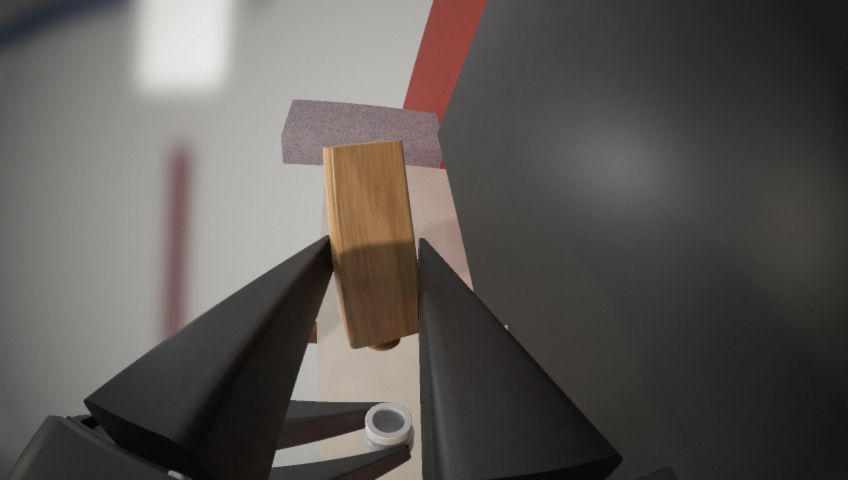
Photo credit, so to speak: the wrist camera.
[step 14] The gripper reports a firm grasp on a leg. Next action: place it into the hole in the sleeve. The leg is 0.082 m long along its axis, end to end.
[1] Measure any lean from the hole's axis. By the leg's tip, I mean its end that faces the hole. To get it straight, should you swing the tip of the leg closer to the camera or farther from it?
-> farther
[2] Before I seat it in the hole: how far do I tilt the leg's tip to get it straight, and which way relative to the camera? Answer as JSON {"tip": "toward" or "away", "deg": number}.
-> {"tip": "away", "deg": 5}
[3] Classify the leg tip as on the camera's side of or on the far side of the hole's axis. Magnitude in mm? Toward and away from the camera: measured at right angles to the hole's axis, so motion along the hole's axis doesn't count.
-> Far side, 7.2 mm
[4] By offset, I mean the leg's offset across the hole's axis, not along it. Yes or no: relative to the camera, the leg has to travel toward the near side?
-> Yes
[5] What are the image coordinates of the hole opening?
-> x=388, y=419
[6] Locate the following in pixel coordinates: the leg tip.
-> x=383, y=340
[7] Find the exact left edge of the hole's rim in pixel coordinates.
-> x=372, y=419
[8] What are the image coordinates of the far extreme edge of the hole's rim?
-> x=388, y=407
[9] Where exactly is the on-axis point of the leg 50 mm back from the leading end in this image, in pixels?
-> x=368, y=230
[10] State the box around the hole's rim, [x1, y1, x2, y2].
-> [372, 407, 405, 432]
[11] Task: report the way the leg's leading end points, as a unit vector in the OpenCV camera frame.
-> [0.06, 0.94, 0.33]
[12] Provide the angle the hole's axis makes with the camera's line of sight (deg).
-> 35 deg
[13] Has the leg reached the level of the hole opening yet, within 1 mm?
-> No
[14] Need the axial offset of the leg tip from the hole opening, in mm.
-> 49.7 mm
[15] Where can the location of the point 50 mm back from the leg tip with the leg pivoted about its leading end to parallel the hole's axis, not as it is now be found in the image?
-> x=381, y=233
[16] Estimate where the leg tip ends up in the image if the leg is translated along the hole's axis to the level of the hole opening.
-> x=385, y=409
